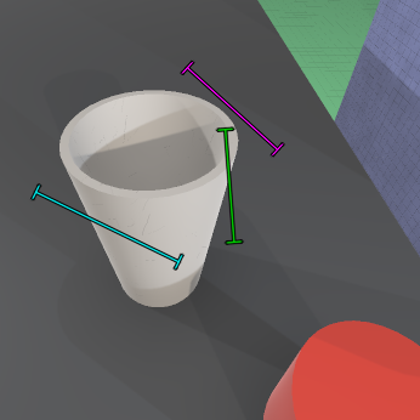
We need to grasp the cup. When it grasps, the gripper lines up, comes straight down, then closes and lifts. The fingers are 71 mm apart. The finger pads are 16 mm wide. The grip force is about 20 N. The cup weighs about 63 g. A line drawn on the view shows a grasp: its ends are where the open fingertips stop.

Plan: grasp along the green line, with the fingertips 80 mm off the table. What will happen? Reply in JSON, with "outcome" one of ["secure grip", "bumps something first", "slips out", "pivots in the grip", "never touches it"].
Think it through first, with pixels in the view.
Open fingertips: (234, 242) and (225, 129)
Way in: clear.
The fingers overlap it by 21 mm from their tips.
They meet a corner or a slope.
That's too steep for friction to hold.
Answer: {"outcome": "slips out"}
